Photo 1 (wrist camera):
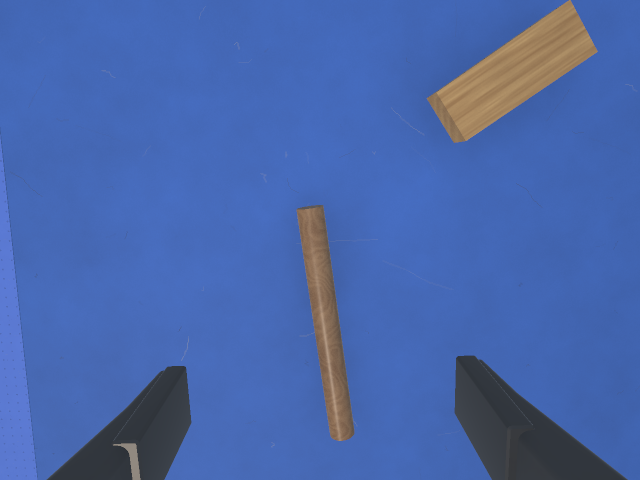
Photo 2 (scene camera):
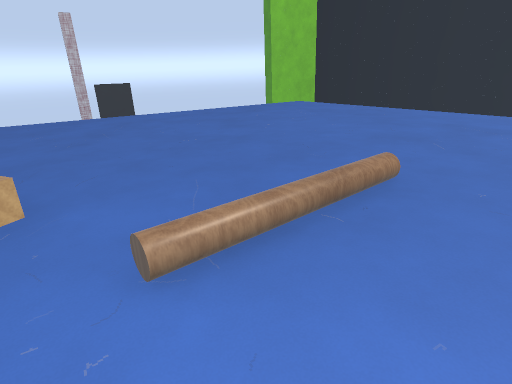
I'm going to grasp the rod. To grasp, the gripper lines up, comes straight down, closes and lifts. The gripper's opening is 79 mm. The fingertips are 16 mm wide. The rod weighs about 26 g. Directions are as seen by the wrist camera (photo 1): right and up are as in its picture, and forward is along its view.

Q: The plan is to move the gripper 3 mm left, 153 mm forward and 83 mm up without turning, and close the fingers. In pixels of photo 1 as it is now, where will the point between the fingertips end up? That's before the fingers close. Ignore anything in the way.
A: (316, 182)

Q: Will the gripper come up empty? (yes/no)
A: yes

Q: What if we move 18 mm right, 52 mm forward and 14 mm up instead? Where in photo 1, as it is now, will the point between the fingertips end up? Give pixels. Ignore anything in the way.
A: (364, 313)

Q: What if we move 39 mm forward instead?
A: (321, 354)

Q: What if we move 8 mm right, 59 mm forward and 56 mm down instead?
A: (340, 469)

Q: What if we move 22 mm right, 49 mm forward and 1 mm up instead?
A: (375, 345)

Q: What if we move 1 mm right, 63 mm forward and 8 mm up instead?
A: (324, 321)

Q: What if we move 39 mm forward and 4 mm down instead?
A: (321, 363)
